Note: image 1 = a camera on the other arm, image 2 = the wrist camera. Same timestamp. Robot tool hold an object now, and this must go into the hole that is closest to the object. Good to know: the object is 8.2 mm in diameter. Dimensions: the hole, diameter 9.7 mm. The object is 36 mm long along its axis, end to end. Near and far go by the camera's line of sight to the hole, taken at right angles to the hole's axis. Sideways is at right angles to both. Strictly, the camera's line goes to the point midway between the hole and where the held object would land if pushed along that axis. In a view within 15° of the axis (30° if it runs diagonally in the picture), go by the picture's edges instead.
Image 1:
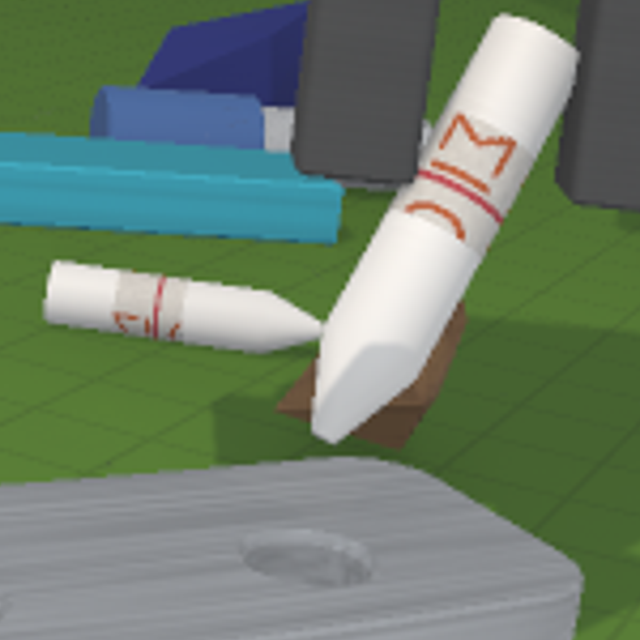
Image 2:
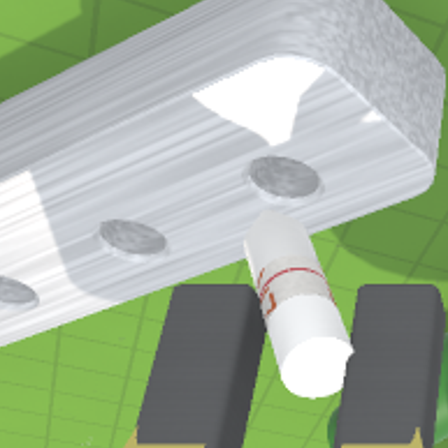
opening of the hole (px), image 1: [309, 556]
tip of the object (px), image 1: [322, 438]
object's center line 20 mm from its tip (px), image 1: [446, 214]
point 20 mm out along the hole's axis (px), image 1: [343, 305]
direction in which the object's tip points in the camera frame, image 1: [-0.49, 0.85, -0.20]
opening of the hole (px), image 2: [283, 182]
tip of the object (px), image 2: [267, 216]
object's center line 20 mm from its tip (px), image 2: [294, 292]
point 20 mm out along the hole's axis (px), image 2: [257, 300]
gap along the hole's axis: 8.5 mm
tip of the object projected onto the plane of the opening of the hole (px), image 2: [278, 167]
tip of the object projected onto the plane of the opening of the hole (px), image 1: [308, 541]
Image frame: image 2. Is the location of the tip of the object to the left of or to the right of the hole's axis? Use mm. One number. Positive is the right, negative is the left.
-1.0
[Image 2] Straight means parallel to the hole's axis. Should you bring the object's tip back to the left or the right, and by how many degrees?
The right, 14°
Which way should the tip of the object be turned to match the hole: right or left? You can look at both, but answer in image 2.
Right
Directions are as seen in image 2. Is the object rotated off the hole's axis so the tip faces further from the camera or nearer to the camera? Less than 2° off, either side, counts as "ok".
further
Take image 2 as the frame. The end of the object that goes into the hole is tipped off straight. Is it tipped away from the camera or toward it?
away
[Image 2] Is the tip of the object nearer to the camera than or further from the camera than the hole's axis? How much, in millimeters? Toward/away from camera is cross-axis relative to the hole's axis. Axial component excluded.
nearer, 3.1 mm
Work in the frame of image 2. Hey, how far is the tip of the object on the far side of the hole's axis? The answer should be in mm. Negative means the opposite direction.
-3.1
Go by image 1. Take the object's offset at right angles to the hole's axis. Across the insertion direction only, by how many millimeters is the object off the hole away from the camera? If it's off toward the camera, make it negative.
+3.2 mm
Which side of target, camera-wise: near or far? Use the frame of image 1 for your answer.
Far.
